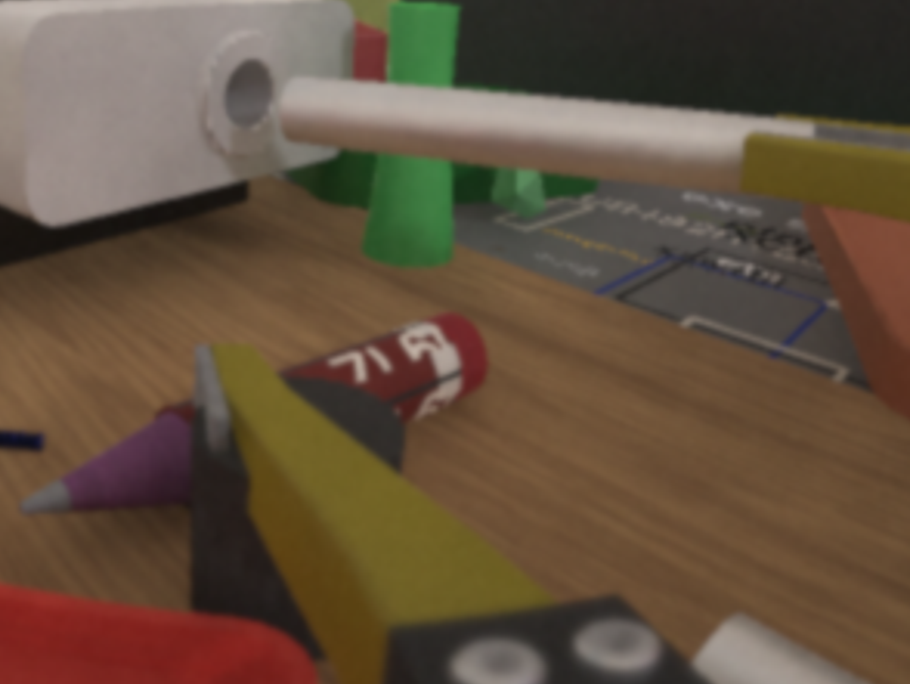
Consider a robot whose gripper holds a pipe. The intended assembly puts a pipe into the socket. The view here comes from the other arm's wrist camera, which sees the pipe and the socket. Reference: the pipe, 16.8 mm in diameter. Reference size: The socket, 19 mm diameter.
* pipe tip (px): [295, 109]
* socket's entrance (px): [250, 95]
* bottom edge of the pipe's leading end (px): [291, 142]
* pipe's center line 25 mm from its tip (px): [386, 118]
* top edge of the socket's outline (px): [257, 60]
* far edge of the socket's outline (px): [273, 99]
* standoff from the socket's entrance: 17.9 mm
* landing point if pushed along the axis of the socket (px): [244, 99]
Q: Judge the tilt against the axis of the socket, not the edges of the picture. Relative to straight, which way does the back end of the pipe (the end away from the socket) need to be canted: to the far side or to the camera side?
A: Camera side
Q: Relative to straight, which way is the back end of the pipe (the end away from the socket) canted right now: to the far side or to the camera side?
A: Far side
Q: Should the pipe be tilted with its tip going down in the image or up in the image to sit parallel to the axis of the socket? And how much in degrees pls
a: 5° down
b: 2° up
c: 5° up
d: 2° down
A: c
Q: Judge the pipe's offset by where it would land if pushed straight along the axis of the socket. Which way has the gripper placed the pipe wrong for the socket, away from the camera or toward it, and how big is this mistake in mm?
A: Toward the camera, 2.2 mm.
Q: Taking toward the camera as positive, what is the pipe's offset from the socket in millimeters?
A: 2.2 mm
